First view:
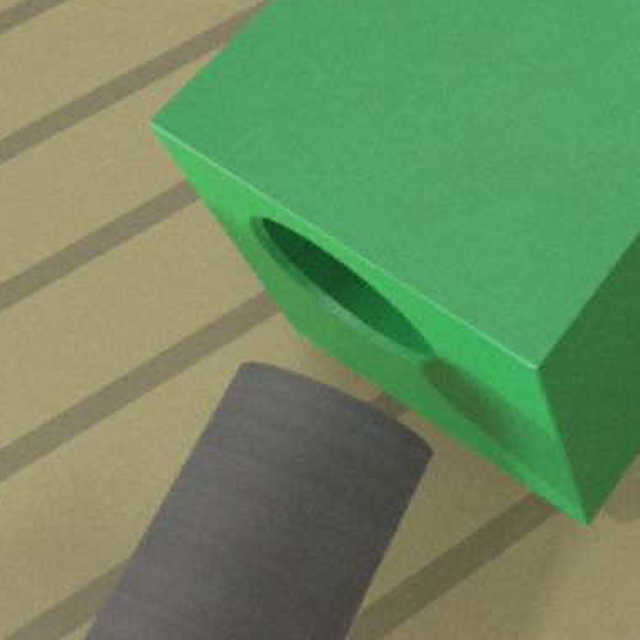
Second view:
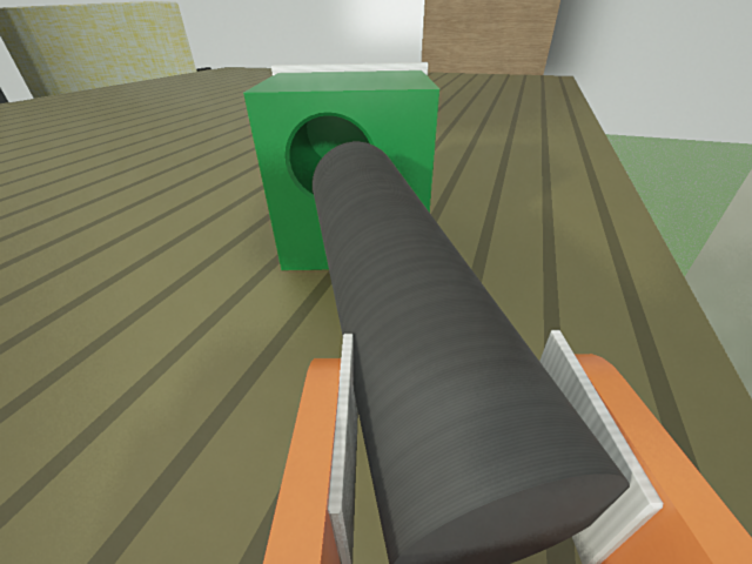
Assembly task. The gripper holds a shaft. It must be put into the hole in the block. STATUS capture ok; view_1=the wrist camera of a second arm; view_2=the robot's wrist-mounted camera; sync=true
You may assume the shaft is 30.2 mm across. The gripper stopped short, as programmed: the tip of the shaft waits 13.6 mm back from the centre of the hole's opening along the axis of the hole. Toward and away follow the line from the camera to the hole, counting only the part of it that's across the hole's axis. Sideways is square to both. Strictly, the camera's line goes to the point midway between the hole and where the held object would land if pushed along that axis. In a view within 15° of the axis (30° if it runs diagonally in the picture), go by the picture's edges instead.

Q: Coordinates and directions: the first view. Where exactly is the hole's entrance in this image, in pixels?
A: (343, 294)

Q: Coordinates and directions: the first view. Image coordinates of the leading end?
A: (337, 411)

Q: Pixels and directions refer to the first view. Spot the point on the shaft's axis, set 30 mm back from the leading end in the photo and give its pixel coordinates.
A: (229, 616)

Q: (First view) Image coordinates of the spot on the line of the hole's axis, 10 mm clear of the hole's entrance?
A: (297, 347)

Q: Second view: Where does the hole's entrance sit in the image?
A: (331, 161)

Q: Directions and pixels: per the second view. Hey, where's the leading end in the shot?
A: (355, 185)

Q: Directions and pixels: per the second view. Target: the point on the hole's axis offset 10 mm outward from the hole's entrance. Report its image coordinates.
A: (328, 171)

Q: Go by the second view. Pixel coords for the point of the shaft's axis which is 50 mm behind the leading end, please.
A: (390, 264)

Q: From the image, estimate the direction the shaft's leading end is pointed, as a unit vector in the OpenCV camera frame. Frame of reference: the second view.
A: [-0.22, -0.60, 0.77]

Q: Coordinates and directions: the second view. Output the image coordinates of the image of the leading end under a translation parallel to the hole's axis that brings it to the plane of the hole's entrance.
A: (356, 172)

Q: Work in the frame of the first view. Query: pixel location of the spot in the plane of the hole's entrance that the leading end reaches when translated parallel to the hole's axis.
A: (398, 337)

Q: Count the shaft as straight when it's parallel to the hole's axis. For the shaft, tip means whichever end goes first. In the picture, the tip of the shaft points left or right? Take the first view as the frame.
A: left
